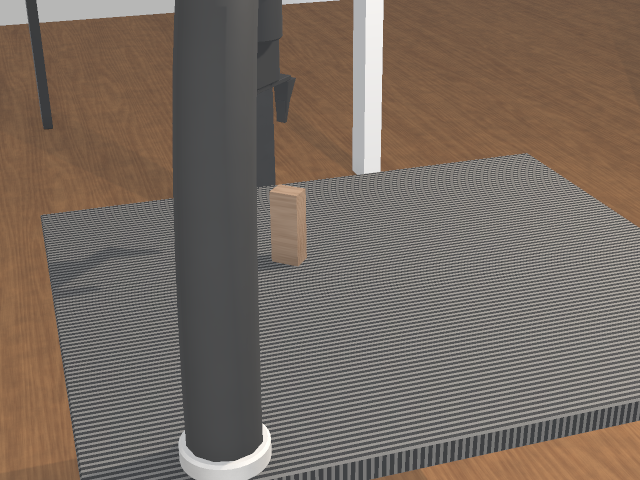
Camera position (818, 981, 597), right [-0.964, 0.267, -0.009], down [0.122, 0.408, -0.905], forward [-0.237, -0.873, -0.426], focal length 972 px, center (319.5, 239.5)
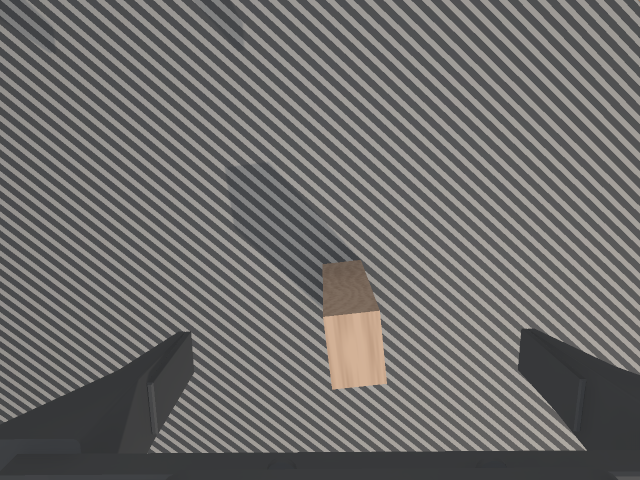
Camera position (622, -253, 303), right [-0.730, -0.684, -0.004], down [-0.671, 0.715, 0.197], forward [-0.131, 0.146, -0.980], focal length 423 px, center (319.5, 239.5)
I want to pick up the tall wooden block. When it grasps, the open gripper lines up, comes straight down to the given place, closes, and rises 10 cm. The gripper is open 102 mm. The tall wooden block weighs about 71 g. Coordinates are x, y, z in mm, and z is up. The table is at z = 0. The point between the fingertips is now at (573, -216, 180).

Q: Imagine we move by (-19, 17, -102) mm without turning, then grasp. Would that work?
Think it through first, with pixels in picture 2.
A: Open fingertips: (253, 310) and (435, 309)
Their height above the table: 78 mm
Way in: clear.
The fingers overlap it by 26 mm from their tips.
Width at the pads: 30 mm
Once gripped, the pads press on it head-on.
Weight: about 71 g
Center of mass: (349, 313), 13 mm horizontally from the middle of where it's gripped
The pads can hold that.
Answer: Yes.

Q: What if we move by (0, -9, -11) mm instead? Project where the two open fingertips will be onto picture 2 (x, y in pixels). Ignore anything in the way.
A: (220, 318) and (524, 315)

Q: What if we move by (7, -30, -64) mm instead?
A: (265, 231) and (493, 229)

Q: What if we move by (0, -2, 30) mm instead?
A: (160, 403) and (582, 400)

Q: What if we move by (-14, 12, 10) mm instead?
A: (194, 424) and (537, 421)

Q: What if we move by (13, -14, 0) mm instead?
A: (189, 294) and (524, 291)

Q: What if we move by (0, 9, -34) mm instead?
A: (203, 328) and (461, 326)

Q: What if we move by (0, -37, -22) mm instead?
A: (279, 252) and (569, 250)

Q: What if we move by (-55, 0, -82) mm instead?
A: (321, 347) and (517, 345)
